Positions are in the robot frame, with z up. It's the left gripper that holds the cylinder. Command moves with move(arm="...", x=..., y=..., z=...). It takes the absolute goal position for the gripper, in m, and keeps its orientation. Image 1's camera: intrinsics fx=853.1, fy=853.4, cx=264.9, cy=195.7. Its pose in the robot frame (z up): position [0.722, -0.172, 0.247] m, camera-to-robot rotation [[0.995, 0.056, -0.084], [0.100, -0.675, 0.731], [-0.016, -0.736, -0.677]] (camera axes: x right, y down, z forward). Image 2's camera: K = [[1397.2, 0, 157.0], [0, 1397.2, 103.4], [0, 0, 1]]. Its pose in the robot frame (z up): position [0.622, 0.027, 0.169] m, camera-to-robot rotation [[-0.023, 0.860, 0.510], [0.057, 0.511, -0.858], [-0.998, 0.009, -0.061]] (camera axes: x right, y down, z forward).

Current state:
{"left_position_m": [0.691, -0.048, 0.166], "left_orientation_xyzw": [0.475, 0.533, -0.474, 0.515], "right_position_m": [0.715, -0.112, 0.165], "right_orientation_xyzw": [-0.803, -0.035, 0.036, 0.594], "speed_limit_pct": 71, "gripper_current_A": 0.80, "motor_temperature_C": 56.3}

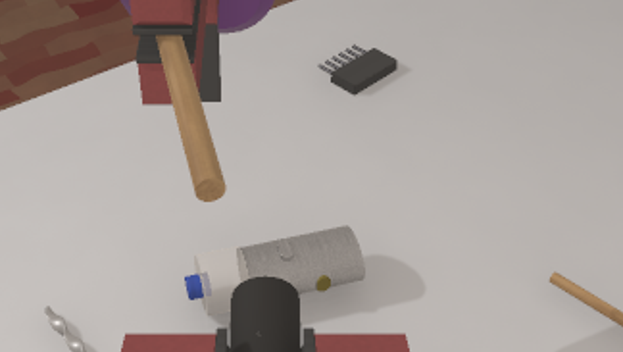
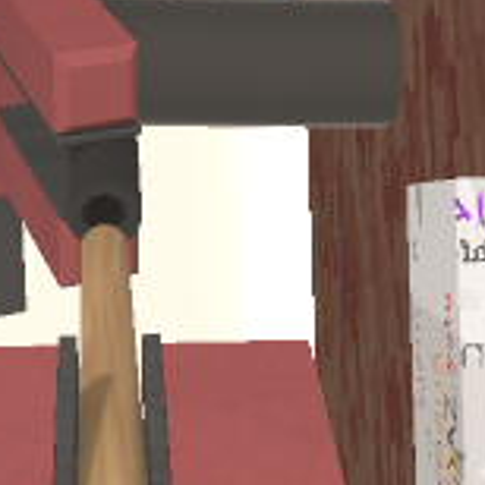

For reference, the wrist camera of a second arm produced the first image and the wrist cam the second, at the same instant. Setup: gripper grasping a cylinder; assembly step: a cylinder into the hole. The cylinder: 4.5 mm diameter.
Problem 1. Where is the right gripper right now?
[0.715, -0.112, 0.165]
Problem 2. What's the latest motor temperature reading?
56.3 C
